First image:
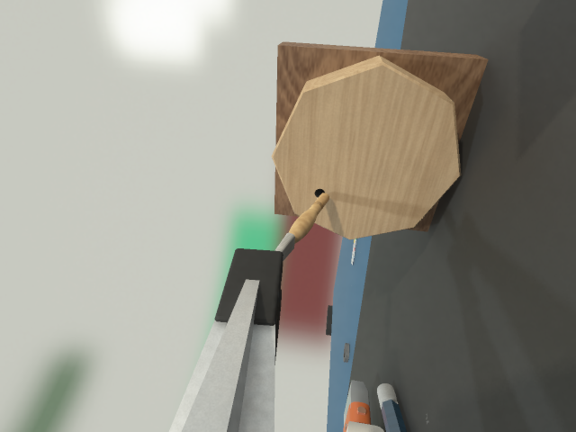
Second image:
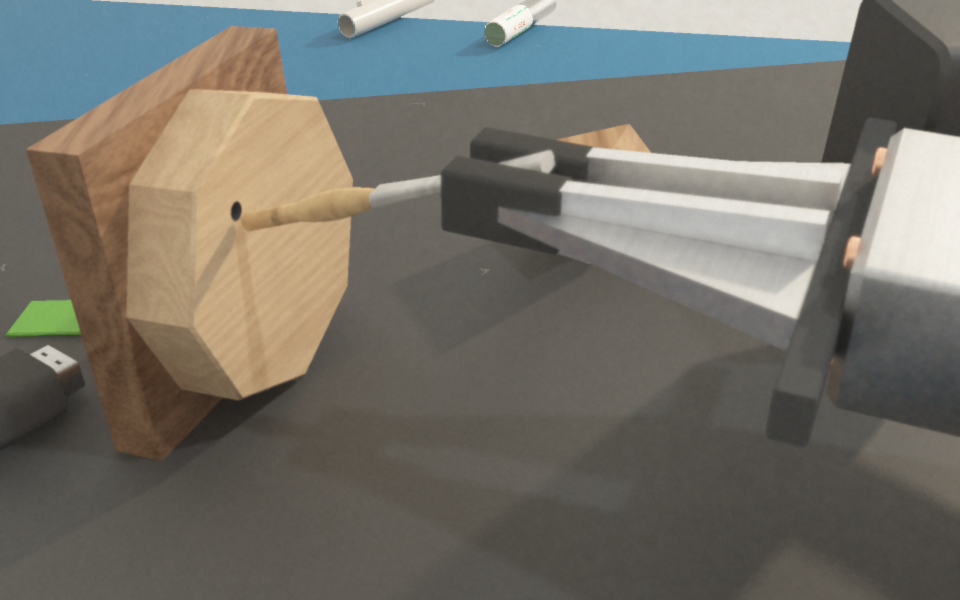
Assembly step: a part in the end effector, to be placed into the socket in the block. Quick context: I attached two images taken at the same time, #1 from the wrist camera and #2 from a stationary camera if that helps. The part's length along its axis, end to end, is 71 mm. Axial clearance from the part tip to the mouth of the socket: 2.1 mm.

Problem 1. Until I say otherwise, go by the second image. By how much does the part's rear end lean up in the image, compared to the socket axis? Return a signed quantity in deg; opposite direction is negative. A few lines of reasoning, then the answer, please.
Leading end at (246, 222)
50 mm back along its center line: (449, 182)
If it were straight, that would be at (465, 250)
The difference has a component of 65.1 px up in the image
At about 5.22 px/mm, that's 65.1 / 5.22 = 12.5 mm
Its rear end leans asin(12.5 / 50) = 14° that way, so its leading end points down in the image
Final answer: 14
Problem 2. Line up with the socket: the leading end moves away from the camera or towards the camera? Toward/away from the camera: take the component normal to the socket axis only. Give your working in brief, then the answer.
The second image: leading end at (246, 222), socket at (236, 211)
The first image: leading end at (325, 196), socket at (319, 193)
Let g be the gap along the axis, d the offset away from the second image's camera, and s the offset downward in the second image
s ≈ 2.1 mm
In the second image it looks 2.4 mm out along the axis: 0.84 g + 0.55 d = 2.4
In the first image it looks 1.0 mm out along the axis: 0.49 g - 0.76 d + 0.42 s = 1.0
Solving: g = 2.1 mm, d = 1.2 mm
Final answer: towards
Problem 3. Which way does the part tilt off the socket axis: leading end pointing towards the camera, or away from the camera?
away
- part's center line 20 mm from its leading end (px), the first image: (306, 221)
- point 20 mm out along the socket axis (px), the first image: (316, 220)
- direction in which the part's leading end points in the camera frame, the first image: [0.42, -0.49, 0.76]
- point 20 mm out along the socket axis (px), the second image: (319, 221)
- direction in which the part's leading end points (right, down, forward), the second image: [-0.87, 0.12, 0.48]
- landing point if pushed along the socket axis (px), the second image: (238, 221)
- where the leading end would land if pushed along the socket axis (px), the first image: (325, 194)
